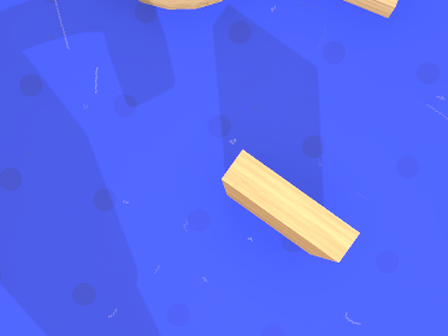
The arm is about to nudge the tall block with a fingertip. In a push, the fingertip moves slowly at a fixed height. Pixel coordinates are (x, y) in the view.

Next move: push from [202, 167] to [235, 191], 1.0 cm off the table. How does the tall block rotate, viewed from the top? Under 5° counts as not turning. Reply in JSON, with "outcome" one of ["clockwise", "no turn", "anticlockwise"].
{"outcome": "no turn"}
